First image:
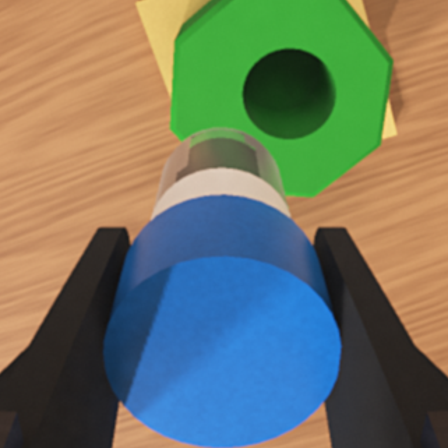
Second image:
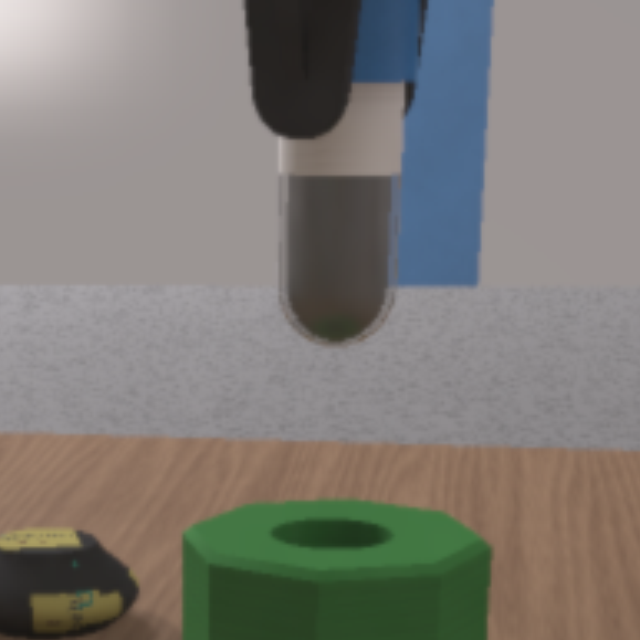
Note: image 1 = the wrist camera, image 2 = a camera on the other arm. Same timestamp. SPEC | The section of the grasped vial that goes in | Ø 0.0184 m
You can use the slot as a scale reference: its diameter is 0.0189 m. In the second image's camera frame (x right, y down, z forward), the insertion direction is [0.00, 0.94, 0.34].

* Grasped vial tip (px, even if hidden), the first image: x=220, y=168
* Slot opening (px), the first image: x=289, y=94
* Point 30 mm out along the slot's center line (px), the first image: x=308, y=138
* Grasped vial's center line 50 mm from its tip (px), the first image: x=222, y=345
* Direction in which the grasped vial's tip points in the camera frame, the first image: [0.00, -0.44, 0.90]
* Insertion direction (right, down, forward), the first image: [0.00, -0.44, 0.90]
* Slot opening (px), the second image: x=331, y=533
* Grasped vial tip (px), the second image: x=335, y=345
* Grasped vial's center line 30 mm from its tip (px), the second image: x=340, y=143
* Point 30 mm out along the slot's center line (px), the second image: x=337, y=335
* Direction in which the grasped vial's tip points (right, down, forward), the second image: [0.00, 0.94, 0.35]
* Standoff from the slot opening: 2.63 cm
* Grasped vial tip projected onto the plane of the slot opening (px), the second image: x=330, y=510
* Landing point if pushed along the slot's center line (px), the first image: x=220, y=124
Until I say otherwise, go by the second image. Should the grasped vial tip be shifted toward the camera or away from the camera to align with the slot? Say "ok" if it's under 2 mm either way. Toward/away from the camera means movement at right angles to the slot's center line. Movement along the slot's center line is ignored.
Toward
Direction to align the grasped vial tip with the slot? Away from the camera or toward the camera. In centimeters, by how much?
Toward, 1.51 cm
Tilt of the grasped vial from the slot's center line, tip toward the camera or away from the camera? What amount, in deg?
0°
